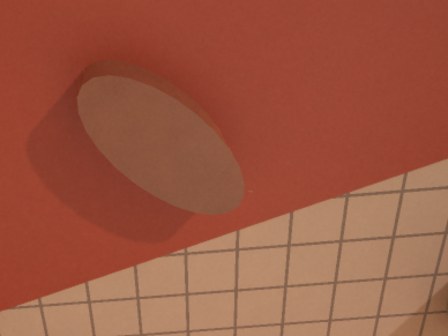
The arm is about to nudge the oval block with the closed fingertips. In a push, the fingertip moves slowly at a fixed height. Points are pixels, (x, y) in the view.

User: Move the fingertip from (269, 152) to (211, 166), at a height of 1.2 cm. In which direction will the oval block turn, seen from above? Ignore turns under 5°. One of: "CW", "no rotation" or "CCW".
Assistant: CW
